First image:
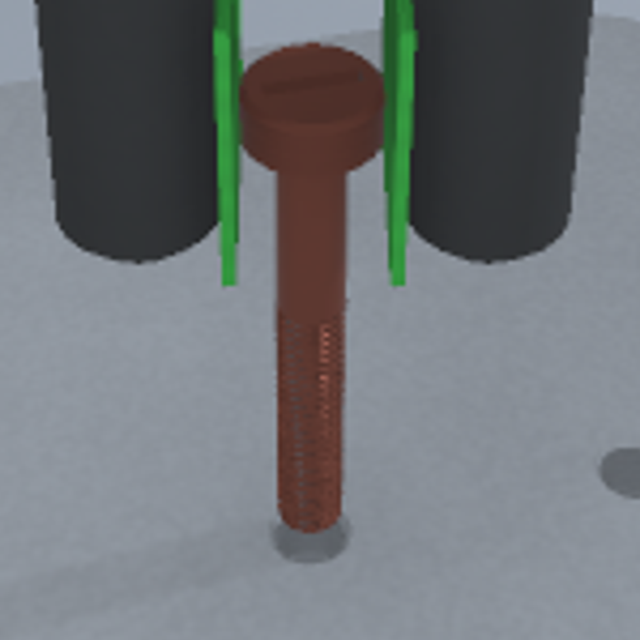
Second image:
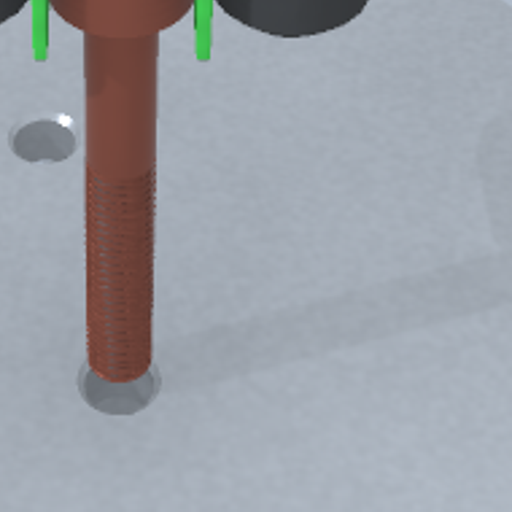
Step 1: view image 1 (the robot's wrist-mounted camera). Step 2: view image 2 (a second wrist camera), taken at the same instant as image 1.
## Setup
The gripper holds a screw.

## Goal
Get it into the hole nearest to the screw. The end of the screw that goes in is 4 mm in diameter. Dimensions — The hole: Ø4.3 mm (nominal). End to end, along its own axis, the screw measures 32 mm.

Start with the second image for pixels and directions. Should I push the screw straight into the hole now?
Yes. It's lined up and straight, so slide it straight in.
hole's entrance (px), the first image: x=310, y=531
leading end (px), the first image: x=310, y=509
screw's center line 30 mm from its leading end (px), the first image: x=312, y=118
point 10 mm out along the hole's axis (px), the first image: x=310, y=417
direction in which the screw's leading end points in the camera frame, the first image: [0.00, 0.80, 0.60]
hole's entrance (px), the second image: x=119, y=380
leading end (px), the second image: x=119, y=357
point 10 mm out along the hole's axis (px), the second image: x=120, y=269
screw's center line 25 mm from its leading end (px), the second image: x=121, y=48
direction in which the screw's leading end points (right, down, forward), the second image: [0.00, 0.80, 0.60]
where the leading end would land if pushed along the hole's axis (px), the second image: x=119, y=379
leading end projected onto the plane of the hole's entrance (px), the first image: x=310, y=531
